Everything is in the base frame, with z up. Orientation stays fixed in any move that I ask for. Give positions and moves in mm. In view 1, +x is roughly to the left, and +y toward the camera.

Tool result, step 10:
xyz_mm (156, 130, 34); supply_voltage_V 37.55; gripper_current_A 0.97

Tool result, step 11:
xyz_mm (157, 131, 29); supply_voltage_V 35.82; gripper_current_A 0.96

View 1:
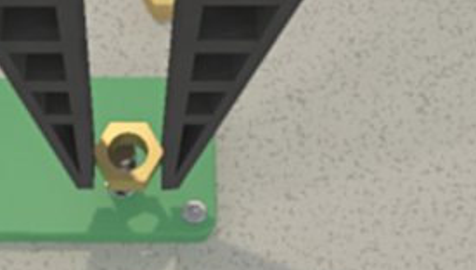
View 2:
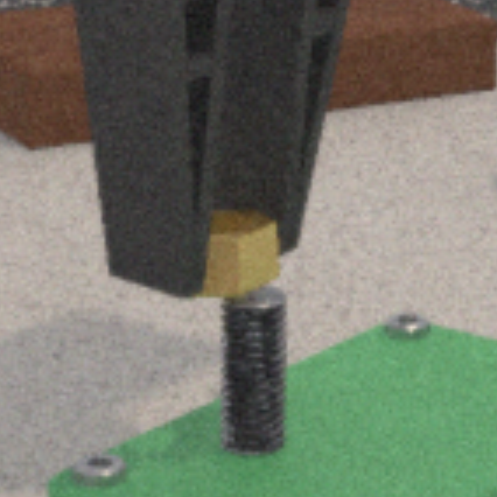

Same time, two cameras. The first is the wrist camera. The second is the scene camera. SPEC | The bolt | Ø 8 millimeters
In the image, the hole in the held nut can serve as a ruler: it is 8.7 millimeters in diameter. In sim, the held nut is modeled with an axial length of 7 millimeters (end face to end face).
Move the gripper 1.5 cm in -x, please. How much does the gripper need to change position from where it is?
(-15, 0, 0)

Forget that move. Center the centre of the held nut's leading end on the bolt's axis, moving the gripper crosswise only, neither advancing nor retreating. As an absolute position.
(159, 127, 29)

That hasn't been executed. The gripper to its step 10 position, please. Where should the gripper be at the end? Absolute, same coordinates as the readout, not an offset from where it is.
(156, 130, 34)
